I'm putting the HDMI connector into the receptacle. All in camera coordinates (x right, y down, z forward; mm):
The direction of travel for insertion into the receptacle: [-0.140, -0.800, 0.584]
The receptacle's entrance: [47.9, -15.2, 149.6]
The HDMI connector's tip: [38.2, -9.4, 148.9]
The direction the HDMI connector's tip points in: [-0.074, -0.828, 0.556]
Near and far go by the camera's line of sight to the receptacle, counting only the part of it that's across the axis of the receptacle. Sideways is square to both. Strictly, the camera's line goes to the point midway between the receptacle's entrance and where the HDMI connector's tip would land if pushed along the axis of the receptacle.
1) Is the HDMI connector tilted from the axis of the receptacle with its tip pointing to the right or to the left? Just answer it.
right
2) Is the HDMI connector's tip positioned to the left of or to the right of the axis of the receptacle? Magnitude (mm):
10.5 mm left
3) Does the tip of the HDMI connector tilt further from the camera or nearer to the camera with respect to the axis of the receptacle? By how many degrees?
0°
